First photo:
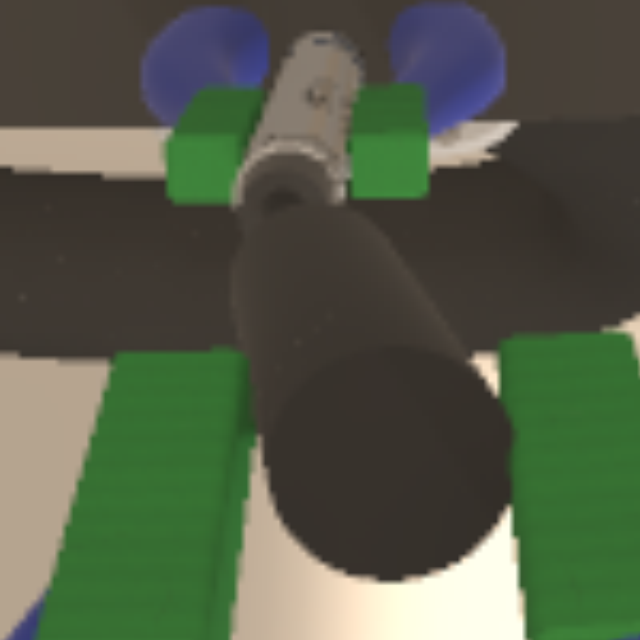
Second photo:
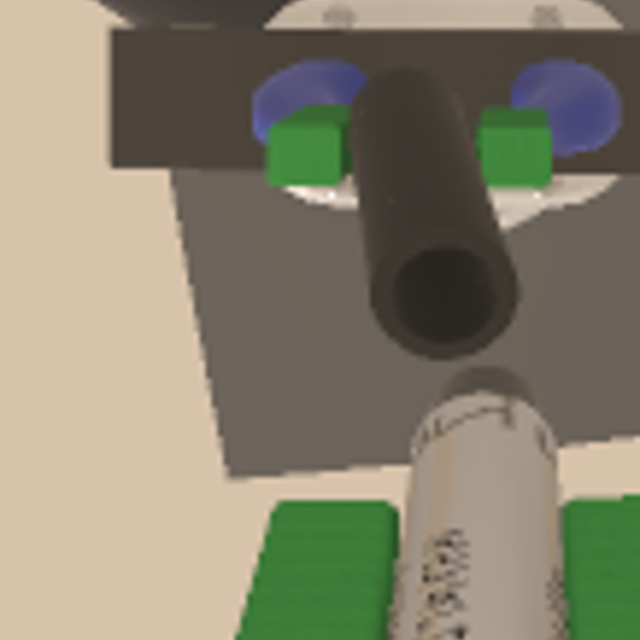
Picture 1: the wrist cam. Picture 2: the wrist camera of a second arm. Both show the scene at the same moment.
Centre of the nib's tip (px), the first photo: (280, 225)
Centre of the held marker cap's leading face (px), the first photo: (315, 285)
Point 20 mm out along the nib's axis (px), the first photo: (265, 277)
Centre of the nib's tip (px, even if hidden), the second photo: (487, 391)
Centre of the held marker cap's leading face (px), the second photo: (444, 295)
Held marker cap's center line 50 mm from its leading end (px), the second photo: (408, 134)
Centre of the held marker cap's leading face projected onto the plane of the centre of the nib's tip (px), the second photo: (434, 389)
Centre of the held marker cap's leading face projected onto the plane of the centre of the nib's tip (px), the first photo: (326, 221)

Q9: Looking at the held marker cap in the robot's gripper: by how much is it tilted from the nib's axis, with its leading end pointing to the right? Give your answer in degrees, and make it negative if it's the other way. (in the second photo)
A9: 7.4

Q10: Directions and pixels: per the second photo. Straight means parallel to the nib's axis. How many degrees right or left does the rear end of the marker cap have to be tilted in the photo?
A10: 7.4° right.

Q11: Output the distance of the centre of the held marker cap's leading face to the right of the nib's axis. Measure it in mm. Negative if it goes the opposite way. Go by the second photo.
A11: -4

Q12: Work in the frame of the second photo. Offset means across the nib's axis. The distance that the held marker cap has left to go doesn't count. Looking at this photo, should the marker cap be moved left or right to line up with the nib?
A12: It should be moved right.

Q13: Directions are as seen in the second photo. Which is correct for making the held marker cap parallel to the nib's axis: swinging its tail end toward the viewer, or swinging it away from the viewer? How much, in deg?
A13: Away, 2.7 degrees

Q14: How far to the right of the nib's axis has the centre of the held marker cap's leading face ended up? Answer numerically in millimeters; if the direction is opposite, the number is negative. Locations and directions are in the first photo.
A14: 4

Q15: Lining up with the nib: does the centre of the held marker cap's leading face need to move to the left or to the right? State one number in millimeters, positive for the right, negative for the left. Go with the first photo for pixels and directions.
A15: -4
